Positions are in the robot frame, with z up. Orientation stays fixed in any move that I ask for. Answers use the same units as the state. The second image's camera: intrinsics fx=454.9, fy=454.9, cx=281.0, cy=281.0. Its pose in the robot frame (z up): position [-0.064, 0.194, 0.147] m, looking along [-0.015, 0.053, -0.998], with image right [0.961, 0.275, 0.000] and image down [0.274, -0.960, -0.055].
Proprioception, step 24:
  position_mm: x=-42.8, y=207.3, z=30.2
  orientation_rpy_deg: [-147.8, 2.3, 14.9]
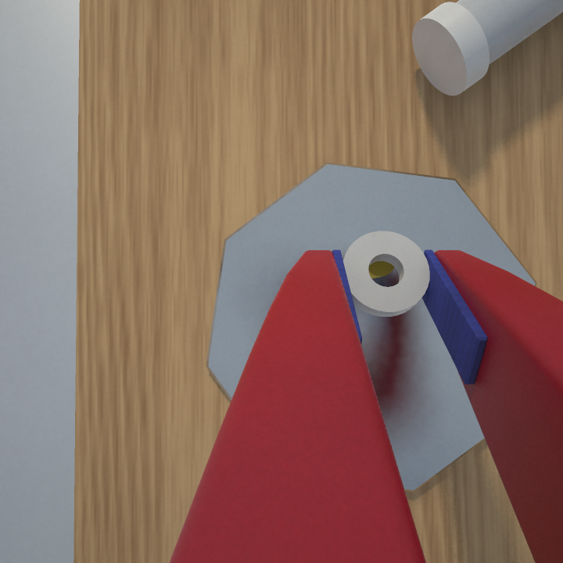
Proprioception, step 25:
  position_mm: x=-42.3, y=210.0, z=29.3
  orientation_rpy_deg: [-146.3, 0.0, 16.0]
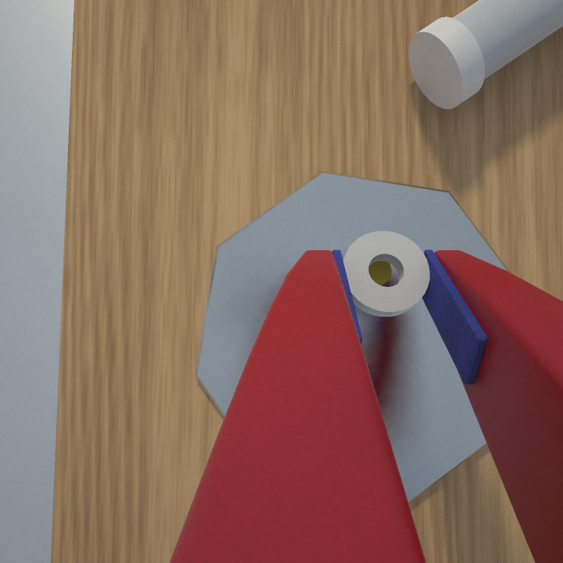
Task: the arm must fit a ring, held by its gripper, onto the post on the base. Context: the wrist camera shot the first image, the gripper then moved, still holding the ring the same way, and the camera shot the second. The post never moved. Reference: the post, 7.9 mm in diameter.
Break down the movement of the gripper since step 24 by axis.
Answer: x=0.5, y=2.7, z=-0.9
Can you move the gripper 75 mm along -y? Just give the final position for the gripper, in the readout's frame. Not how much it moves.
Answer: x=-42.3, y=135.0, z=29.3
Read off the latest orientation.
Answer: [-146.3, 0.0, 16.0]
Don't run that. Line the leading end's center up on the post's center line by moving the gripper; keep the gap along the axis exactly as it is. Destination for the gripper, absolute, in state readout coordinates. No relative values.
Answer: x=-43.3, y=211.6, z=29.3
